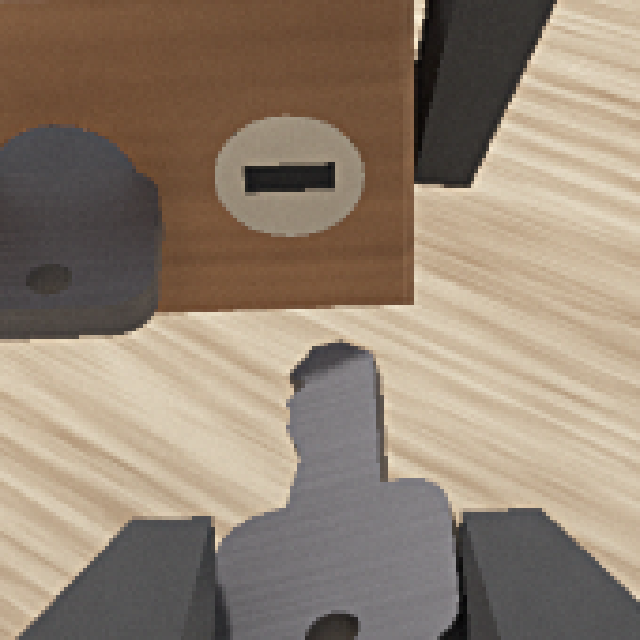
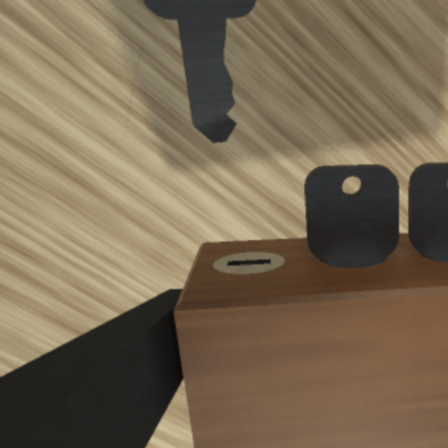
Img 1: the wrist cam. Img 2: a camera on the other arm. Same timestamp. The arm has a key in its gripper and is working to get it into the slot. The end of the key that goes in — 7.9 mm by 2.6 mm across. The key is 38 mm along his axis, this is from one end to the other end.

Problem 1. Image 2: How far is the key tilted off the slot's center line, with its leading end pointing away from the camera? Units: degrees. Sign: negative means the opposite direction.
8
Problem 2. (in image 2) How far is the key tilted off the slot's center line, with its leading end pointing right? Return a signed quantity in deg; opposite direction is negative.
1
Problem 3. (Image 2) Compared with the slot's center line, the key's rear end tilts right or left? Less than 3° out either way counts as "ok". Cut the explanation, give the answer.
ok
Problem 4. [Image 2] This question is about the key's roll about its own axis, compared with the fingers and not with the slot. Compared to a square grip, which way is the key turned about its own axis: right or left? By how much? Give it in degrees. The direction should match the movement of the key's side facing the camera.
right, 17°
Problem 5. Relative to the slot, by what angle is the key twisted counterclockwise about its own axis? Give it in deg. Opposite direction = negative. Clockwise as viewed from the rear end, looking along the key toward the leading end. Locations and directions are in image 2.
15
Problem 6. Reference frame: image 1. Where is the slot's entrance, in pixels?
[289, 177]
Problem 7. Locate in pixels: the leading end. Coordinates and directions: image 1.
[331, 355]
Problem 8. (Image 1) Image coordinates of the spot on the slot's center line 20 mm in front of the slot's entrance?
[289, 328]
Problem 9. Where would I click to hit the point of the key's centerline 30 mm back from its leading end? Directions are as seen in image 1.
[338, 602]
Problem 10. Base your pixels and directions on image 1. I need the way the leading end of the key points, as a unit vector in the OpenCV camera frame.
[-0.02, -0.70, 0.72]
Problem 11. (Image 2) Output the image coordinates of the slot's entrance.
[249, 262]
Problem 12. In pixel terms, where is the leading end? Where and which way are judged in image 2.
[218, 140]
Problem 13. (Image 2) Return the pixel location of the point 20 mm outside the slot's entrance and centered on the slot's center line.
[239, 160]
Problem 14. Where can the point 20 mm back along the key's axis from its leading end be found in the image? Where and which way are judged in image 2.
[202, 19]
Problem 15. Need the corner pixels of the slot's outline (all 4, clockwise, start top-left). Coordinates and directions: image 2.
[228, 261], [270, 259], [270, 264], [226, 266]
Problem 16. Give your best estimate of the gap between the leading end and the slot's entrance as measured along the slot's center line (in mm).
23.6 mm
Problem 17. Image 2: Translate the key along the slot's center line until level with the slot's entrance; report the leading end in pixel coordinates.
[231, 263]
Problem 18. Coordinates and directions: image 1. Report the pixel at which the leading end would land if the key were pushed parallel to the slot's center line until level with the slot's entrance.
[326, 175]
